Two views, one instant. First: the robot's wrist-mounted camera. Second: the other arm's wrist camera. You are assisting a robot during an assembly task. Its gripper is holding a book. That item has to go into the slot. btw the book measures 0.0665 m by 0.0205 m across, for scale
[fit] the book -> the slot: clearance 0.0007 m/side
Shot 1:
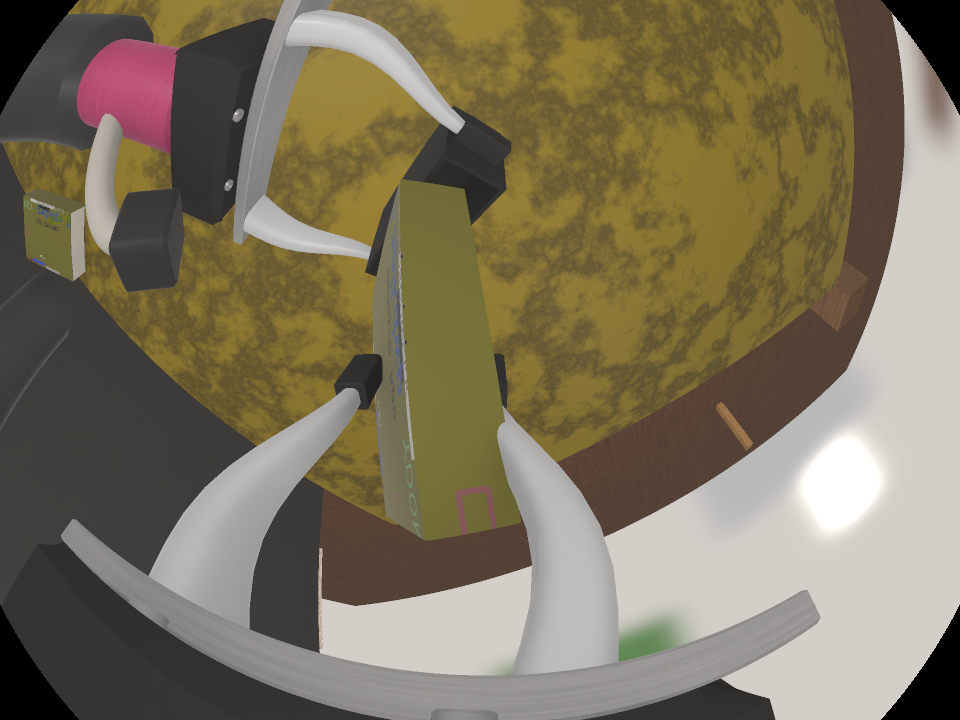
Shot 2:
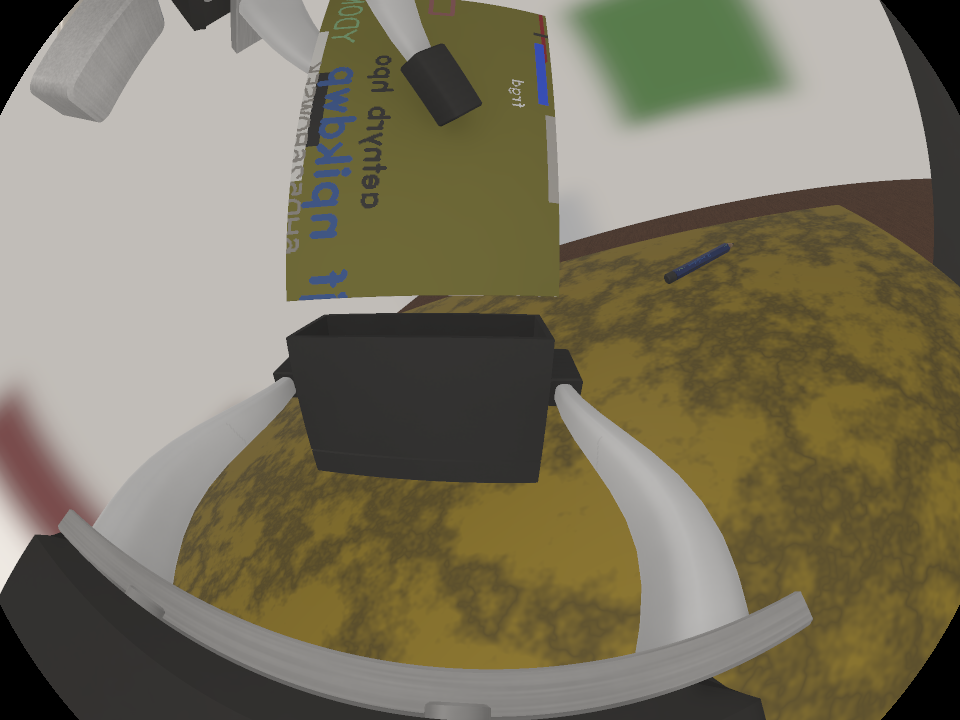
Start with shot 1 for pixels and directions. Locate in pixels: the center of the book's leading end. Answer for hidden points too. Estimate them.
[409, 250]
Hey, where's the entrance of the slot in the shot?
[424, 234]
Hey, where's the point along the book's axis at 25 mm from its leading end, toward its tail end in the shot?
[412, 306]
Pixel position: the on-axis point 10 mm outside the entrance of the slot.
[421, 252]
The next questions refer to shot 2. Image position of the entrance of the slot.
[418, 323]
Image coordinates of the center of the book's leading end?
[423, 295]
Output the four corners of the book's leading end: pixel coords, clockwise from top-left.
[286, 301], [309, 299], [529, 295], [558, 296]
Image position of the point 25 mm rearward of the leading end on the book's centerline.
[424, 201]
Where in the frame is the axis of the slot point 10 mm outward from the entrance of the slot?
[417, 288]
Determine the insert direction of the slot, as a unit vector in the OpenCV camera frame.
[-0.01, 0.93, 0.37]
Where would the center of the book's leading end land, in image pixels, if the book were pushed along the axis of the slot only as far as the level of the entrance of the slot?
[424, 327]
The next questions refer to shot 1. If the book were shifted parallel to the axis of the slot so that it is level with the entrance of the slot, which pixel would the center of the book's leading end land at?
[412, 234]
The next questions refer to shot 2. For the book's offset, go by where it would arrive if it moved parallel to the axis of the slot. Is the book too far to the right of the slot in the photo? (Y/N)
Y
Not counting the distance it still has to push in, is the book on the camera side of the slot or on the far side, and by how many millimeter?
On the camera side, 4 mm.
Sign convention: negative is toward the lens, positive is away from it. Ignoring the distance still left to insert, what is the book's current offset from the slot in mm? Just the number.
-4
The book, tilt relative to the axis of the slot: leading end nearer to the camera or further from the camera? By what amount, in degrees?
Nearer, 10 degrees
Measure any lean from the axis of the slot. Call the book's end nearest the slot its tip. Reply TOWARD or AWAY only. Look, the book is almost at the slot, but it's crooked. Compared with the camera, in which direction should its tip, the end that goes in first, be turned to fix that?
AWAY
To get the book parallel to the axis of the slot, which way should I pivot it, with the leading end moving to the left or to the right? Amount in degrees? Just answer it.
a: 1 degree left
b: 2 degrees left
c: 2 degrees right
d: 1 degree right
c
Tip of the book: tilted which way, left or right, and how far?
2° to the left
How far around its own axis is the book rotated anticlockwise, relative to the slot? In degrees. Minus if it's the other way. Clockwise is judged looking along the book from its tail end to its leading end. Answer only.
14
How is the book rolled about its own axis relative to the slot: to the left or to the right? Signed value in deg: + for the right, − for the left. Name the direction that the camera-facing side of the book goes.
14
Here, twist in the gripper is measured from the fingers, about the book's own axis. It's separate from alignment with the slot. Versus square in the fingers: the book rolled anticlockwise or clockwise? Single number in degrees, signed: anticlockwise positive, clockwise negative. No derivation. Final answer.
-23
